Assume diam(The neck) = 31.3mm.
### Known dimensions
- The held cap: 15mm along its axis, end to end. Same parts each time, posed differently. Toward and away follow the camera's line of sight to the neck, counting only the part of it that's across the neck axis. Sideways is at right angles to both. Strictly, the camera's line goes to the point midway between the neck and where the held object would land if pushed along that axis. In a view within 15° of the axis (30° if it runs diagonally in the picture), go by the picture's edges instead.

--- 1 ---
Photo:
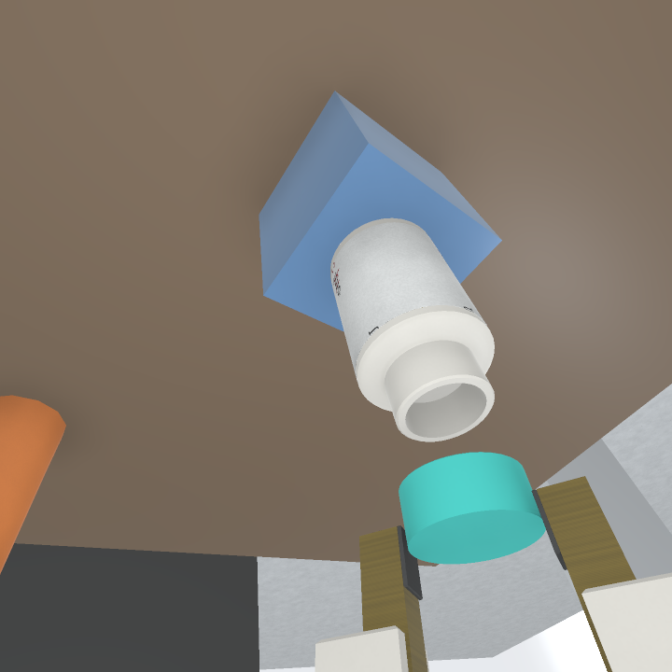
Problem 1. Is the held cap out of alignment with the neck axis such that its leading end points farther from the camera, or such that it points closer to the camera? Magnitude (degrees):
1 degree closer
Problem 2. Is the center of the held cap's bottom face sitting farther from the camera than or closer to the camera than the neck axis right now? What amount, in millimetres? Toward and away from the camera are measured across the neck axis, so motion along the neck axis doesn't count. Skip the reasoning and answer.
7.0 mm farther
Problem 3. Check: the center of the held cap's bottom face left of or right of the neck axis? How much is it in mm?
4.3 mm left
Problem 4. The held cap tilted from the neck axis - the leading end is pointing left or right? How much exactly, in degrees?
6 degrees right
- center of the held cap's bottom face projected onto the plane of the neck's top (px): (437, 428)

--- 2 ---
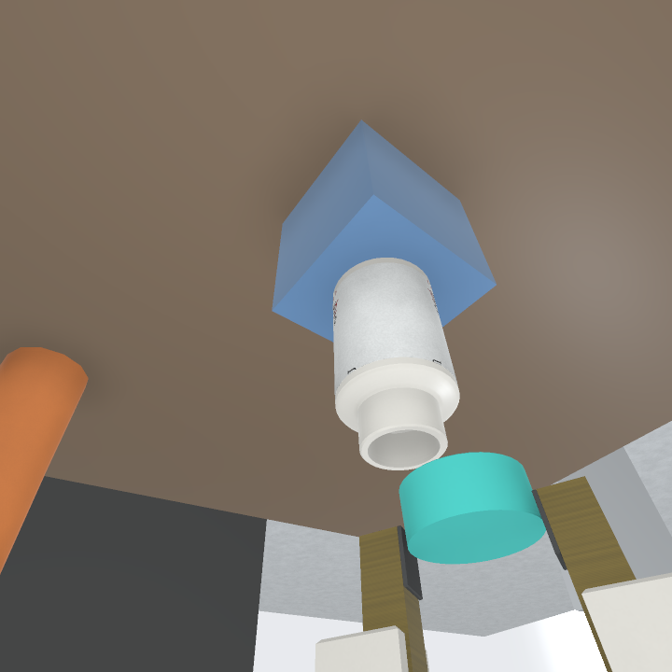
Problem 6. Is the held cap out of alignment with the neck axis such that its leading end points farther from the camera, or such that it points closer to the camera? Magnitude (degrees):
0 degrees
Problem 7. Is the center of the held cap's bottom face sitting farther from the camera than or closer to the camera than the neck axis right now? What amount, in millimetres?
17.4 mm closer
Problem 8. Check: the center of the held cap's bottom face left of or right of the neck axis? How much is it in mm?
15.7 mm right
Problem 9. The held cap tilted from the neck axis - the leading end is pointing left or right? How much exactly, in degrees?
2 degrees left
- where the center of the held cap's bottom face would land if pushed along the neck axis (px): (445, 415)

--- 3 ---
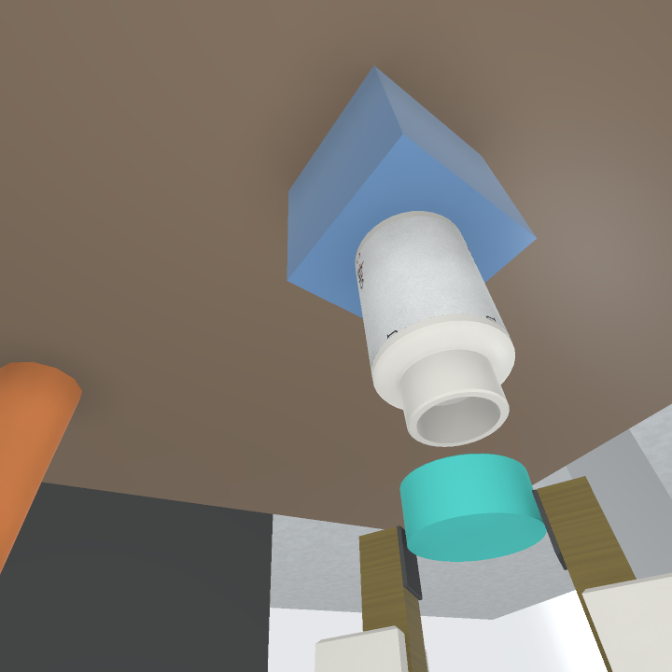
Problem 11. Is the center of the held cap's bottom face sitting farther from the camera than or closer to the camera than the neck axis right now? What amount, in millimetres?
2.8 mm farther
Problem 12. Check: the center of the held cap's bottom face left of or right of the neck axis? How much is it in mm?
3.8 mm left
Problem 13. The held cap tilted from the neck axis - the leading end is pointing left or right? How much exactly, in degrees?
2 degrees right
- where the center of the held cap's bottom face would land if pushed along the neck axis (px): (447, 429)

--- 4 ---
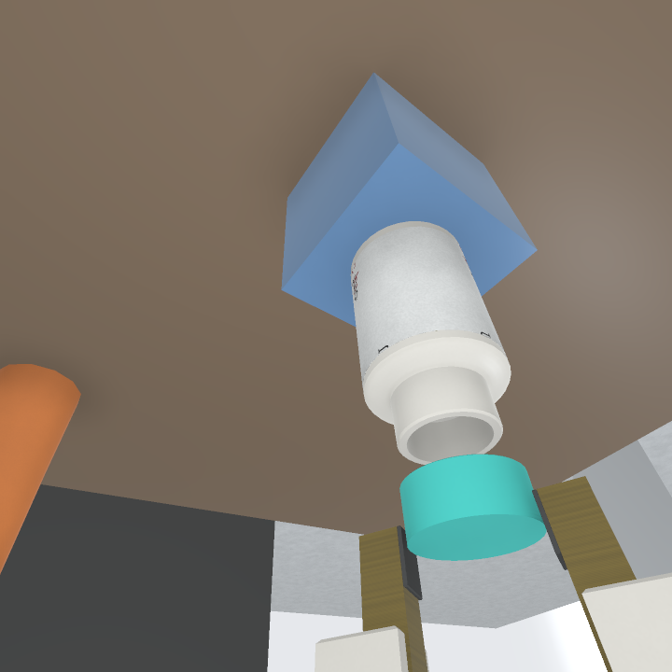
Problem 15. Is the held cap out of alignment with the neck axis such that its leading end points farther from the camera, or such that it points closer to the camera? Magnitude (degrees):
2 degrees closer
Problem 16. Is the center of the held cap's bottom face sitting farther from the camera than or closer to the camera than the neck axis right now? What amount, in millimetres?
4.0 mm farther
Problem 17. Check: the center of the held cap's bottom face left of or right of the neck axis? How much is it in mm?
0.4 mm right
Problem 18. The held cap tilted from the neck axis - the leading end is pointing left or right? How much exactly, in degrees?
1 degree right
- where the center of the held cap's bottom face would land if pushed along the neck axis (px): (452, 447)

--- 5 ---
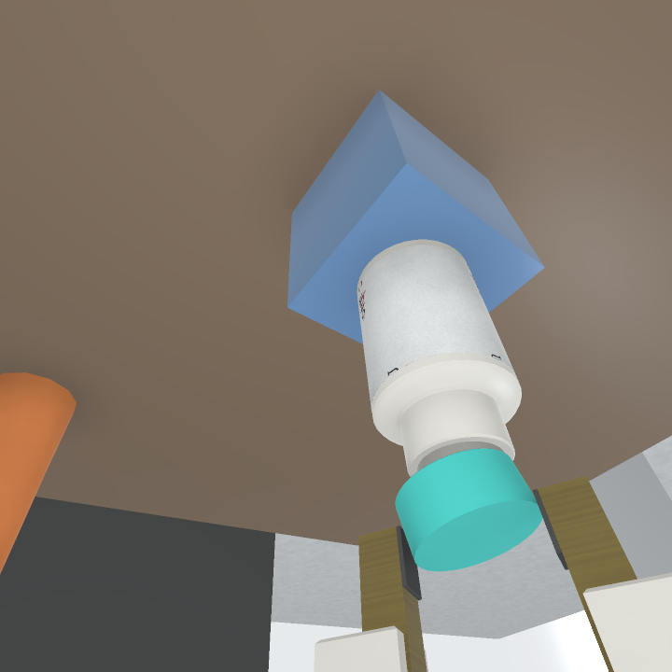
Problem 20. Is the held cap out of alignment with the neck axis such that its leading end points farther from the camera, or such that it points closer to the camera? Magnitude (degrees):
1 degree farther
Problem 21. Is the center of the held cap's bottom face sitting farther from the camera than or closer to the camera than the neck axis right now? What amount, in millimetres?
0.8 mm farther
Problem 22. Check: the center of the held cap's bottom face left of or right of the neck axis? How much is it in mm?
3.4 mm left
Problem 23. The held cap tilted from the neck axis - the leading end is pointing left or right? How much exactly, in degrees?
11 degrees left
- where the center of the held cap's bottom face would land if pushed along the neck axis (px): (449, 468)

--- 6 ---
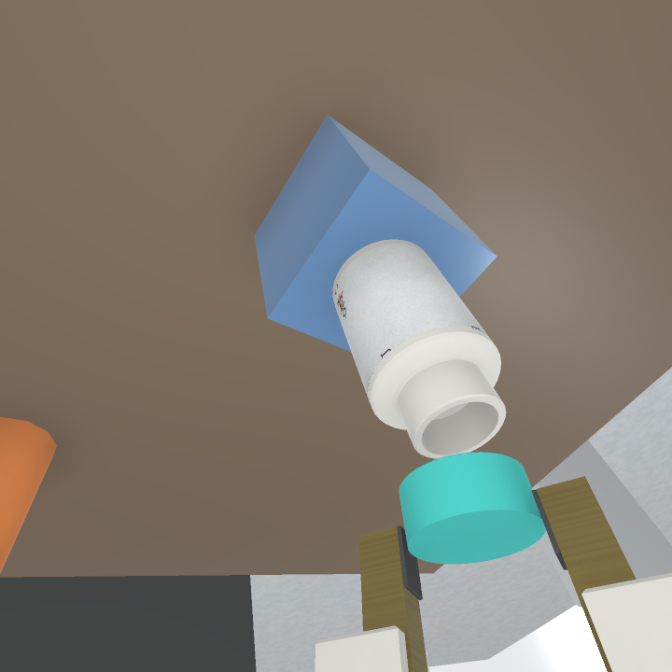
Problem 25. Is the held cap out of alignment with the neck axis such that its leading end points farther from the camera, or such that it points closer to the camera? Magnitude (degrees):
0 degrees
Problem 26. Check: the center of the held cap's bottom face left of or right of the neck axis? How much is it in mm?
7.2 mm left
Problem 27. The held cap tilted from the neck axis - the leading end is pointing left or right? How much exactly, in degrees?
10 degrees right
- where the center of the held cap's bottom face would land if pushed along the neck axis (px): (437, 435)

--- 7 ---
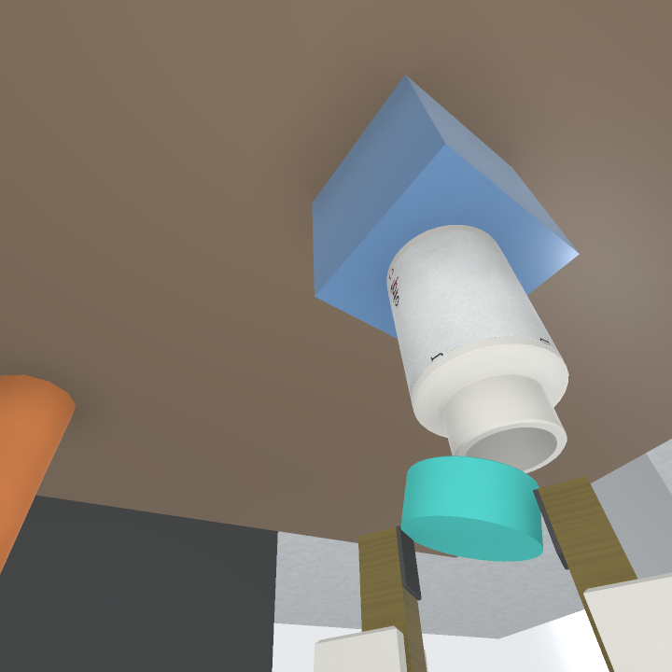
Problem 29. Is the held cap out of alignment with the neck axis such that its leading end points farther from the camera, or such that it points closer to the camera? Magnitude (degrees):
1 degree closer
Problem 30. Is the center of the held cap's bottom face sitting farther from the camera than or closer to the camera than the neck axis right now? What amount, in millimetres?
1.6 mm farther
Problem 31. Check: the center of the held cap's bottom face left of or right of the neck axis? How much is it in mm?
12.9 mm left
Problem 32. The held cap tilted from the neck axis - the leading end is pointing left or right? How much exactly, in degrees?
17 degrees right
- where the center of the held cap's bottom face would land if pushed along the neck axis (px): (465, 466)

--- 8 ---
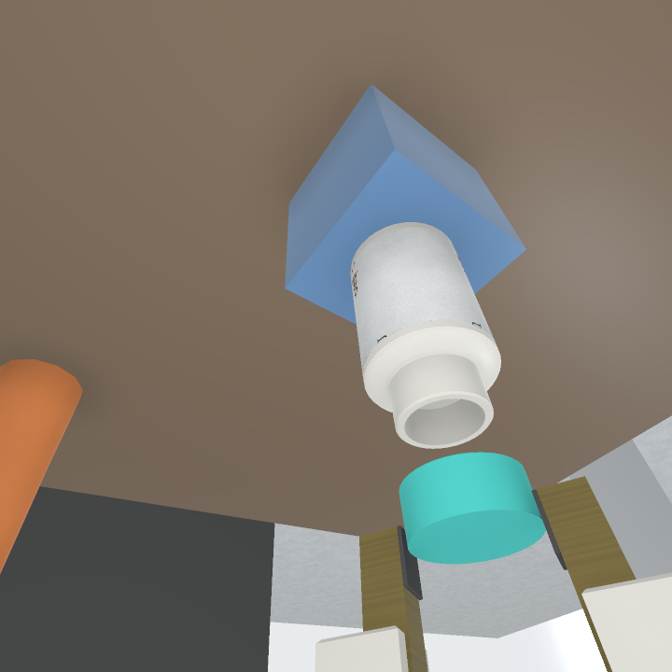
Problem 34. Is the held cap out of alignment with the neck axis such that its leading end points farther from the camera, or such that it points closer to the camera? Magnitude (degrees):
0 degrees
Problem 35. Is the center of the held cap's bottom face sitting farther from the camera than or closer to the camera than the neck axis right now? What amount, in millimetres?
0.0 mm
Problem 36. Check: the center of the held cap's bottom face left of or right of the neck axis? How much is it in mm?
0.0 mm
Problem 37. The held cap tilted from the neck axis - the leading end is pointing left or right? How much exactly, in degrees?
0 degrees
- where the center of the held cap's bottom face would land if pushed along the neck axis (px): (444, 423)
